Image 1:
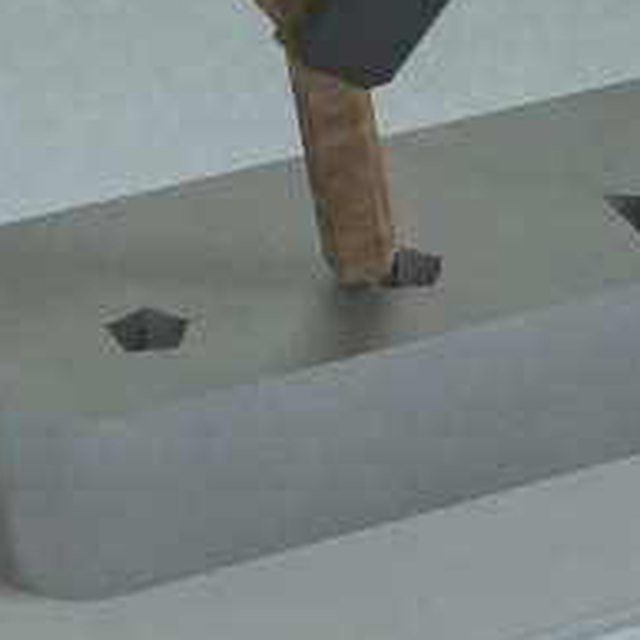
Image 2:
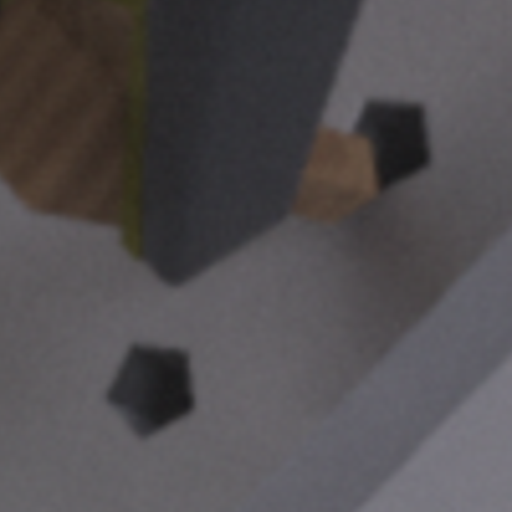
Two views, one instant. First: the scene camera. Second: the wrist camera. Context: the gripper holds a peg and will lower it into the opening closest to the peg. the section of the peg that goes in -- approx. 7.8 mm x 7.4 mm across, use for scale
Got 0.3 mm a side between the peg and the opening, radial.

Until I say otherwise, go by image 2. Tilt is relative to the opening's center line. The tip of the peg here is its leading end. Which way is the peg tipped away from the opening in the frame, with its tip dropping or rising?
rising
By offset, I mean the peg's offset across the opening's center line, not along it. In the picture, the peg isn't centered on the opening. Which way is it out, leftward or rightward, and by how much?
Leftward, 3.6 mm
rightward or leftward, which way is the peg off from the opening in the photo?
leftward
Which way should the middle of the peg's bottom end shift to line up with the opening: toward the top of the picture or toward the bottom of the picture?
Up
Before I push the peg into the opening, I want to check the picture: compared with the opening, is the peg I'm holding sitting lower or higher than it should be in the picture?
lower
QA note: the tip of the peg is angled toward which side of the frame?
Right
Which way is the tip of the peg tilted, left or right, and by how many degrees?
Right, 6.6 degrees
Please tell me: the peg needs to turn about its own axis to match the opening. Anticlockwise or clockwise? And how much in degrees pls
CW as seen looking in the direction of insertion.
Anticlockwise, 0.9°
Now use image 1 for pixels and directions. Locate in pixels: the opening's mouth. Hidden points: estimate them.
(403, 268)
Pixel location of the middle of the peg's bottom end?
(363, 264)
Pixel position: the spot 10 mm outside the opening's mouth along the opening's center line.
(405, 186)
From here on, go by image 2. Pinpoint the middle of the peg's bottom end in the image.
(340, 177)
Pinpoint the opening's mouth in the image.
(386, 143)
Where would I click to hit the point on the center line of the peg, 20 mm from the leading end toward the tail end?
(229, 145)
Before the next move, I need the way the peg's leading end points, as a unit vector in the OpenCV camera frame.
[0.54, -0.07, 0.84]
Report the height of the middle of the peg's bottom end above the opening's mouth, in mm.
1.6 mm
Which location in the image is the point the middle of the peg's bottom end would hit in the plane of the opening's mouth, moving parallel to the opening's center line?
(346, 182)
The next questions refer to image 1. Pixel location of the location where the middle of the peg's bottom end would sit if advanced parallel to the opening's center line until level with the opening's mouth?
(363, 277)
